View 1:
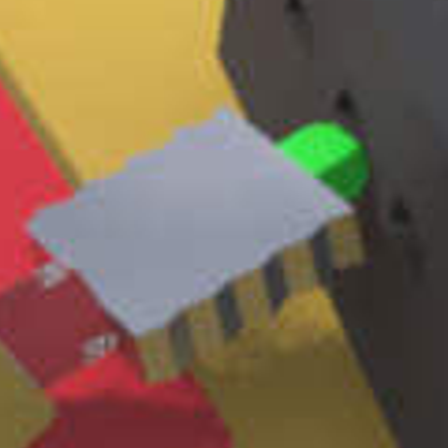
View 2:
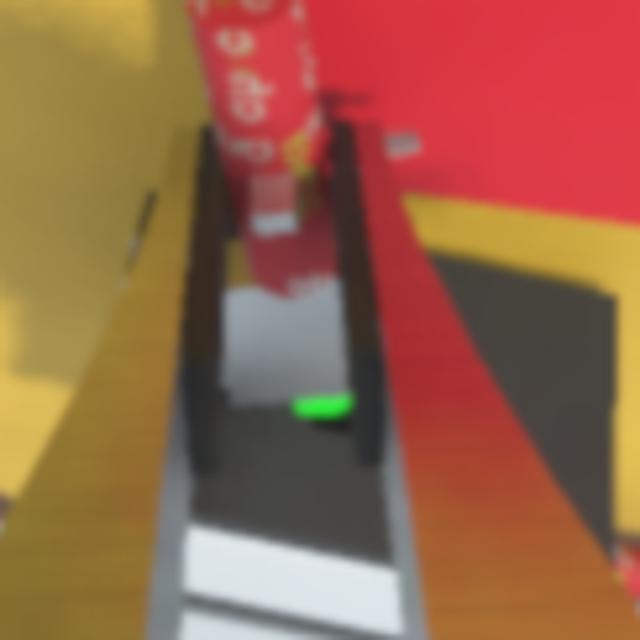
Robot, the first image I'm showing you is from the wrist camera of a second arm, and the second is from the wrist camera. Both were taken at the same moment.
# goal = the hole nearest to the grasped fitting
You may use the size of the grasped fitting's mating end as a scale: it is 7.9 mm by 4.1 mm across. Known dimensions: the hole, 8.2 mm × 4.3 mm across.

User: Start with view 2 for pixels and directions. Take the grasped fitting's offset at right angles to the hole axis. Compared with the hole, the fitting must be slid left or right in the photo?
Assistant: Right

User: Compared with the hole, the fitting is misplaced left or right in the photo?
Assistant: Left

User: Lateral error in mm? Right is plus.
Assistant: -2.2 mm

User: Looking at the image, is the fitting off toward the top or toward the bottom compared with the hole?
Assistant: It's off toward the top of the image.

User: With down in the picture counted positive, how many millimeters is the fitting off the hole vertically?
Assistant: -0.9 mm

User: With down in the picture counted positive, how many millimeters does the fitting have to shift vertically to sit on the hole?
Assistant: 0.9 mm

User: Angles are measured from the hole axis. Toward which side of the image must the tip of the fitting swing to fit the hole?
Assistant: Left

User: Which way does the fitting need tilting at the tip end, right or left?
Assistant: Left

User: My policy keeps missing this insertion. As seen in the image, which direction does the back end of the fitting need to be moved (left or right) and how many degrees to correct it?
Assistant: Right, 15 degrees

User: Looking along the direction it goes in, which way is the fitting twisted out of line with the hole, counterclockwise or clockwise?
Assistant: It's twisted 11° counterclockwise out of line.

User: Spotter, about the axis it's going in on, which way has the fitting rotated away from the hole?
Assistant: Counterclockwise

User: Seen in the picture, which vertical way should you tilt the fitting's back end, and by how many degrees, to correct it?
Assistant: Down, 14°

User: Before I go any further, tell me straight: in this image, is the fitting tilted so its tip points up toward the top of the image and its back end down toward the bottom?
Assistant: No
